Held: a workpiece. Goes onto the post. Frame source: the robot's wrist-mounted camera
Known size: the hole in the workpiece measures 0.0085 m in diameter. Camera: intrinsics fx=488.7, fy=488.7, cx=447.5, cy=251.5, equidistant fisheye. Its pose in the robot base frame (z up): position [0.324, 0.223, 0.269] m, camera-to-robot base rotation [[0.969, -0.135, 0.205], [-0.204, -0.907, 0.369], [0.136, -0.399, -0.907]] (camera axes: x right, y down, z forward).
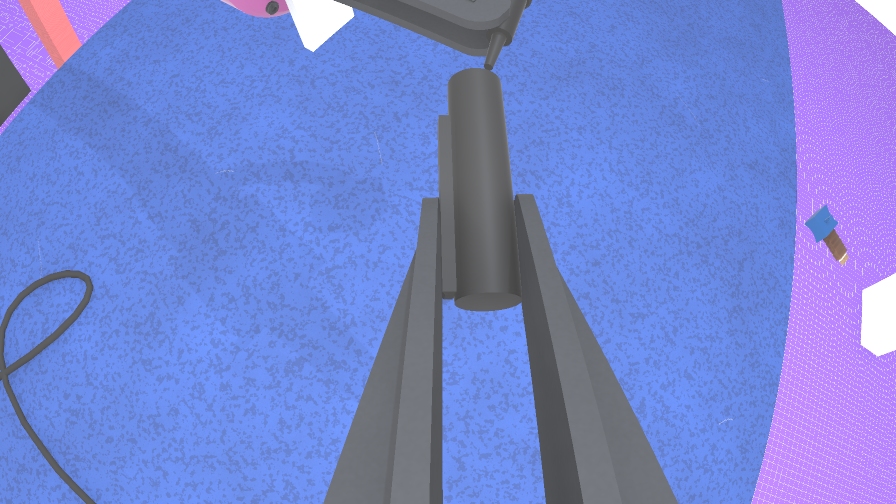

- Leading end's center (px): (474, 85)
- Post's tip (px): (488, 67)
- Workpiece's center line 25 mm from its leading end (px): (480, 178)
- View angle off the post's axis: 50.4°
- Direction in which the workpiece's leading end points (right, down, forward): [-0.03, -0.93, 0.38]
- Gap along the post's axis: 6.3 mm
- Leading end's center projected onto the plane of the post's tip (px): (481, 65)

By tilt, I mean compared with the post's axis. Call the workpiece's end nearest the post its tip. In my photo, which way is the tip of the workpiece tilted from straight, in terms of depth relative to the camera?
Away from the camera

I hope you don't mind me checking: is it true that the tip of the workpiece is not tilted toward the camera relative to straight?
Yes

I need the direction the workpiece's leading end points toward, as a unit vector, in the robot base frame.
[0.18, 0.98, 0.03]

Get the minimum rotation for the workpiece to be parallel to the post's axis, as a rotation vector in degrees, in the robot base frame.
[6, -1, -18]

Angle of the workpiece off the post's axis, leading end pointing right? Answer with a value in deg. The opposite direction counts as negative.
-17.9

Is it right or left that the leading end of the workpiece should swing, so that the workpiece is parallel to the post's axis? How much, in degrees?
17.9° right

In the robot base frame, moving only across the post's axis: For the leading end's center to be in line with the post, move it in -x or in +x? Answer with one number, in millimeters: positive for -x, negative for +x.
-1.4

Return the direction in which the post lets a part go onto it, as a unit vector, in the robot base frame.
[0.47, 0.87, 0.13]
